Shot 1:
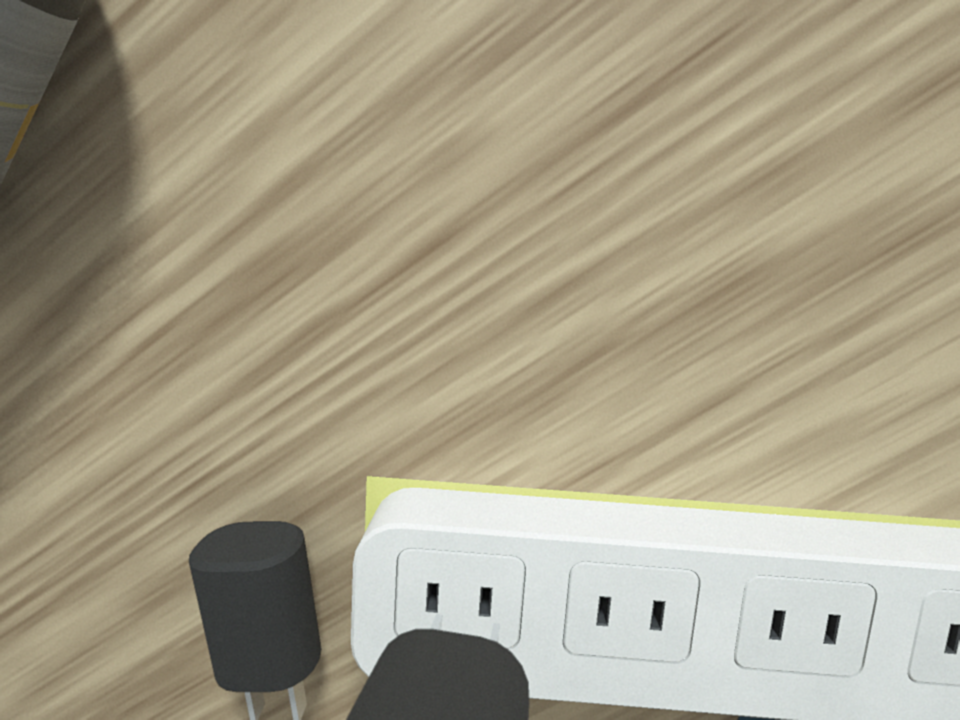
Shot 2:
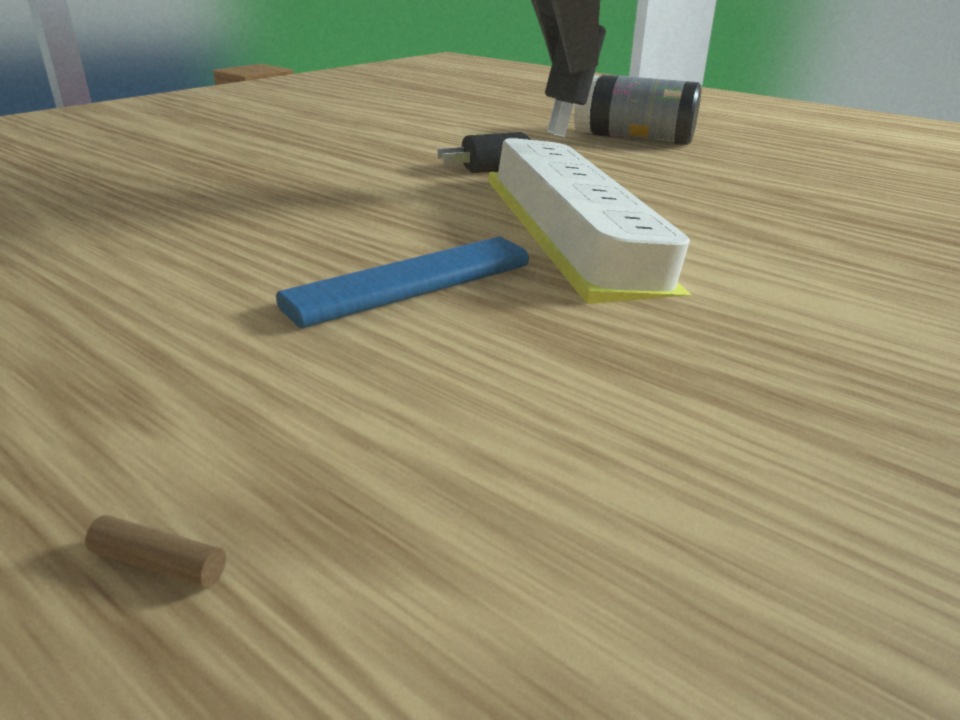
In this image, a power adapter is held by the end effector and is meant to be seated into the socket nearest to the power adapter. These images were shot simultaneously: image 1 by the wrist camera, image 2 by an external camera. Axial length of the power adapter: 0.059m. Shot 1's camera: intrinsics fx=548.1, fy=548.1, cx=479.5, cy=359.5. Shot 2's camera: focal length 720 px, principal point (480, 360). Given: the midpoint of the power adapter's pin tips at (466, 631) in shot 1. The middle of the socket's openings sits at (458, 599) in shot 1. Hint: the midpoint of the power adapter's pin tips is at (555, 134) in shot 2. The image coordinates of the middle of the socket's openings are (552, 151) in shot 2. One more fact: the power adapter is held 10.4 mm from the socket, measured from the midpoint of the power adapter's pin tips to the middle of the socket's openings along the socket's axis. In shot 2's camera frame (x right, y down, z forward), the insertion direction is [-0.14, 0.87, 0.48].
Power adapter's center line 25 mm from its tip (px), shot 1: (445, 707)
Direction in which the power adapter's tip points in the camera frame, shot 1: [0.12, -0.03, 0.99]
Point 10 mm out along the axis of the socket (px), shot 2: (555, 133)
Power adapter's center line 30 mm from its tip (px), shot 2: (570, 79)
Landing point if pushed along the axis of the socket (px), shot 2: (552, 152)
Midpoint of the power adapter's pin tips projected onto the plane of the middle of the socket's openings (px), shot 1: (469, 603)
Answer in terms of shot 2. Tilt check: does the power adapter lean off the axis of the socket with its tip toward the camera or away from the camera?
Toward
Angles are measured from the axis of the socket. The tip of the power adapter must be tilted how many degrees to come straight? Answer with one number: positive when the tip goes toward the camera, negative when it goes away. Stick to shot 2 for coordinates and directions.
-7.8°
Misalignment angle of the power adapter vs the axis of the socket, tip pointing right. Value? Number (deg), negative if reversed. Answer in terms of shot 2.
-4.4
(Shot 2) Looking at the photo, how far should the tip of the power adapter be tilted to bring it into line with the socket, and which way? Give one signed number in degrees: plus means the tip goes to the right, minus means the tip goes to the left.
4.4°
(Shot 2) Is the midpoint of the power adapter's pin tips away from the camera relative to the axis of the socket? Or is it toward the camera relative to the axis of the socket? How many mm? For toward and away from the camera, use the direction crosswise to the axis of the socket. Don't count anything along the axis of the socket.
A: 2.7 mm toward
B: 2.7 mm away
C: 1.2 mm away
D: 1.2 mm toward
A
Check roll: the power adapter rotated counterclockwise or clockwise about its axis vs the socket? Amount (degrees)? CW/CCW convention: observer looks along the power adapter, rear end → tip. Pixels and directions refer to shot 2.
Clockwise, 1.0°
